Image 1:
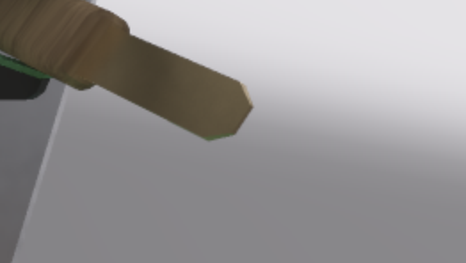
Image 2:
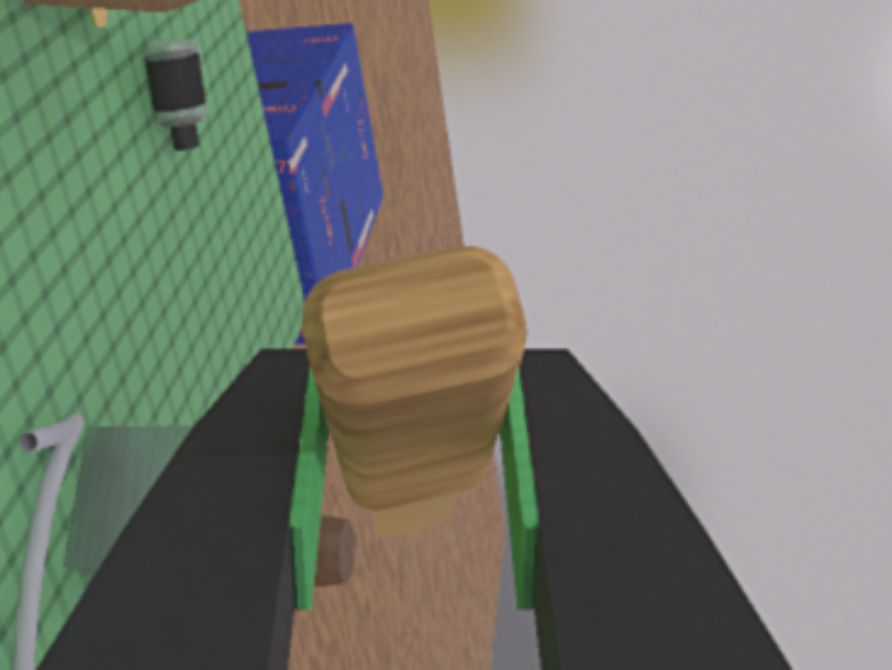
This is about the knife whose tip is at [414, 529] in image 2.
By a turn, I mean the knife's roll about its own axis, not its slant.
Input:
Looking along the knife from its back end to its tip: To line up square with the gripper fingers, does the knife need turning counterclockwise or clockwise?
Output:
clockwise
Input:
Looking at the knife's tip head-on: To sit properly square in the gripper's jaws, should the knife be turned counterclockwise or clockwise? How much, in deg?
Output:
counterclockwise, 13 degrees
